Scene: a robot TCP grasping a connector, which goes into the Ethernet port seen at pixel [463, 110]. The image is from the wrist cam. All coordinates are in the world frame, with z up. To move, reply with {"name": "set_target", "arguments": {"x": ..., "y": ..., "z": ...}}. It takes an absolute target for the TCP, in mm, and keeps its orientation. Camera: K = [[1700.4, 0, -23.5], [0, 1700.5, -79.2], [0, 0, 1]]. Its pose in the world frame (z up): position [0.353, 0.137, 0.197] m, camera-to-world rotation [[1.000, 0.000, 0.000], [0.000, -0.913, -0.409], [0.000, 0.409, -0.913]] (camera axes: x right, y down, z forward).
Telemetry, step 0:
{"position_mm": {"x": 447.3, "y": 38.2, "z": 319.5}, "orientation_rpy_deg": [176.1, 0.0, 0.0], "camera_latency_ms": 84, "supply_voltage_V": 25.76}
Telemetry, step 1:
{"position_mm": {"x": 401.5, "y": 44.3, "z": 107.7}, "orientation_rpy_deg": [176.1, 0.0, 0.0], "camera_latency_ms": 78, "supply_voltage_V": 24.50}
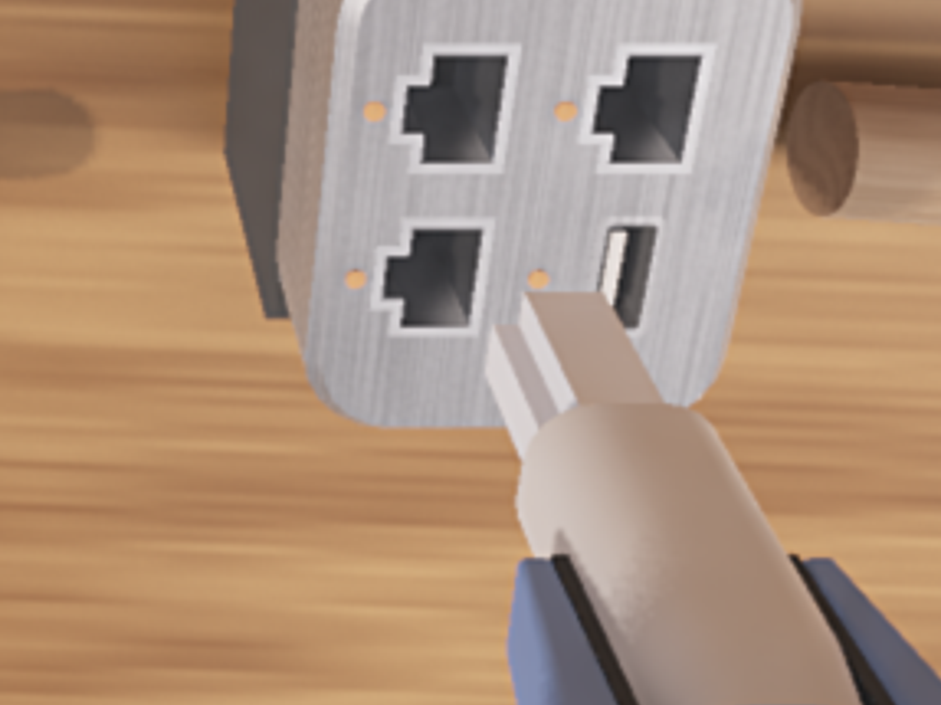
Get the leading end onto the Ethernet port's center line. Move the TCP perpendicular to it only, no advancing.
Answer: {"name": "set_target", "arguments": {"x": 399.1, "y": 53.3, "z": 107.7}}
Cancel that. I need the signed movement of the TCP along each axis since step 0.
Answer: {"x": -45.8, "y": 6.1, "z": -211.8}
